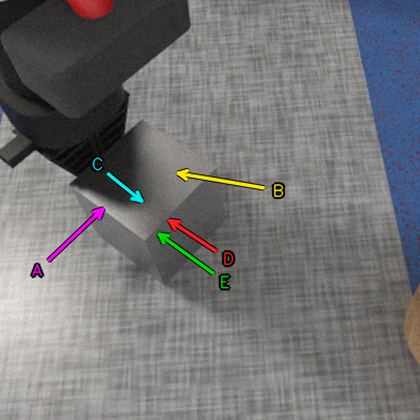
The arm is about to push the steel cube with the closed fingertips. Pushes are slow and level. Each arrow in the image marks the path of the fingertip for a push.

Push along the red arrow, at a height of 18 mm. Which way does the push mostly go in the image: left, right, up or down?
left

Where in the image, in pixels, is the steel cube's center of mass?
[153, 203]

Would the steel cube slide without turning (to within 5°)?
Yes
